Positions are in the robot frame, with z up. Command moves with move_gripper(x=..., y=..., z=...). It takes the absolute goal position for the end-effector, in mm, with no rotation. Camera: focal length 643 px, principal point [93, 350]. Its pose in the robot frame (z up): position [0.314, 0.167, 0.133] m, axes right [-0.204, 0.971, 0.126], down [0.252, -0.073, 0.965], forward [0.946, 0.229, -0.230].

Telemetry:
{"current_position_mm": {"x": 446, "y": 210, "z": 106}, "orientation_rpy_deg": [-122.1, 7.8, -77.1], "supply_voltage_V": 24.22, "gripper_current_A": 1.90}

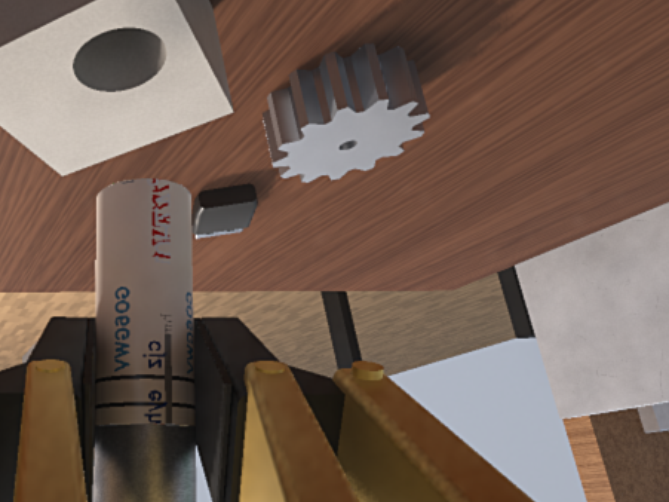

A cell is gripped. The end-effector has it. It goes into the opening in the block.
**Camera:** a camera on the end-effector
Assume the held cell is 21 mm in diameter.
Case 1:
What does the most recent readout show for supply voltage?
24.22 V
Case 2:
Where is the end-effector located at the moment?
{"x": 446, "y": 210, "z": 106}
